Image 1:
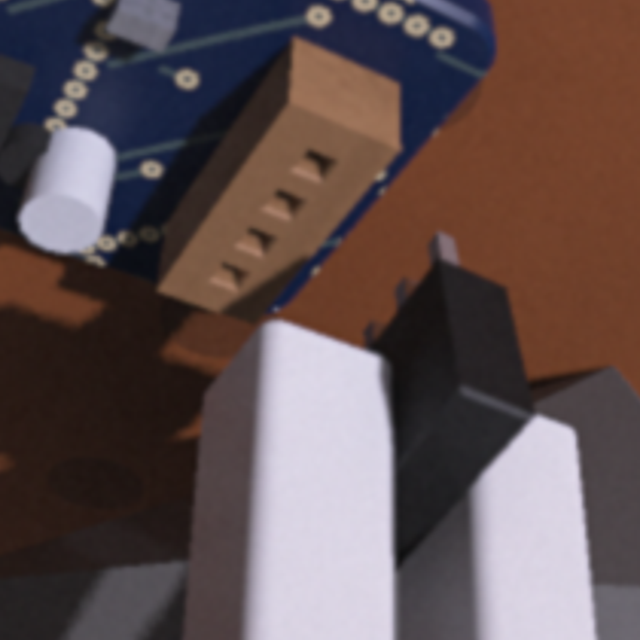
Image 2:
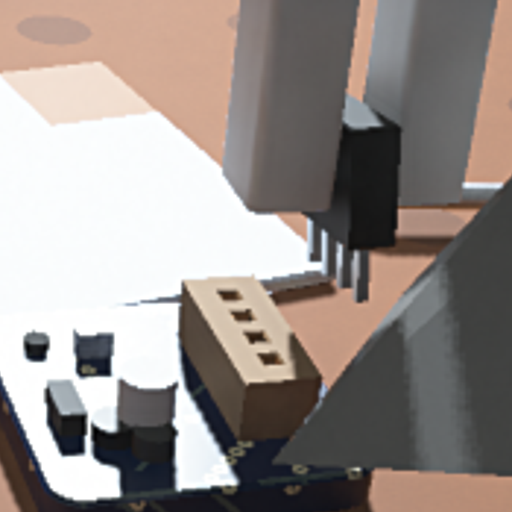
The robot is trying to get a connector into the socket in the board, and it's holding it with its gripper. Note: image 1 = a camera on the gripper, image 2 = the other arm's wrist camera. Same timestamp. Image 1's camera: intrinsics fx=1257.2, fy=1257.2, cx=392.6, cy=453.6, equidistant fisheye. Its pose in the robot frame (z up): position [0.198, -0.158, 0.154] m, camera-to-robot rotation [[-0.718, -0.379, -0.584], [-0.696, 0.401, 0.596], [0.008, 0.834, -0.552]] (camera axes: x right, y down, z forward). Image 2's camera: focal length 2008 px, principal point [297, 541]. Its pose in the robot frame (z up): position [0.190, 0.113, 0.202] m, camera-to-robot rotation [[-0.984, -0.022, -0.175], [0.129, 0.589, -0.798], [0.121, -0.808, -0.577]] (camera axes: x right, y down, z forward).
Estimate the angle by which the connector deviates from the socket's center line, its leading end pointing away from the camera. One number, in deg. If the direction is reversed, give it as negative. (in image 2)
-9
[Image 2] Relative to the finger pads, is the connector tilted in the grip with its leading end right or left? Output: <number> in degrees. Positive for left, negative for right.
-2
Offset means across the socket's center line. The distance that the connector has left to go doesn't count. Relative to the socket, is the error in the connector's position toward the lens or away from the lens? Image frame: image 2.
Away from the lens
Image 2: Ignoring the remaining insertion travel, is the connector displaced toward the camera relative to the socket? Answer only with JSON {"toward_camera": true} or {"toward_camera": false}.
{"toward_camera": false}
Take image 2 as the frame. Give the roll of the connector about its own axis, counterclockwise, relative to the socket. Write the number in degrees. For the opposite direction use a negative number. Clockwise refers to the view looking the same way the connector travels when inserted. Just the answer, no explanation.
0
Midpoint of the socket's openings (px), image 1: [270, 224]
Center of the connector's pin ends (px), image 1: [391, 307]
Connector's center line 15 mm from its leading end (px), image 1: [406, 436]
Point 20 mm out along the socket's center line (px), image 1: [256, 423]
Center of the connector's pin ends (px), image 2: [336, 280]
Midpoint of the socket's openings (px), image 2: [250, 326]
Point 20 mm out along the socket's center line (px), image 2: [268, 175]
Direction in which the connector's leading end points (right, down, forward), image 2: [-0.02, 0.90, 0.44]
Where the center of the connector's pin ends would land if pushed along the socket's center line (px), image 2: [331, 316]
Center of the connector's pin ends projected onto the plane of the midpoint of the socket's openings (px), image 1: [390, 262]
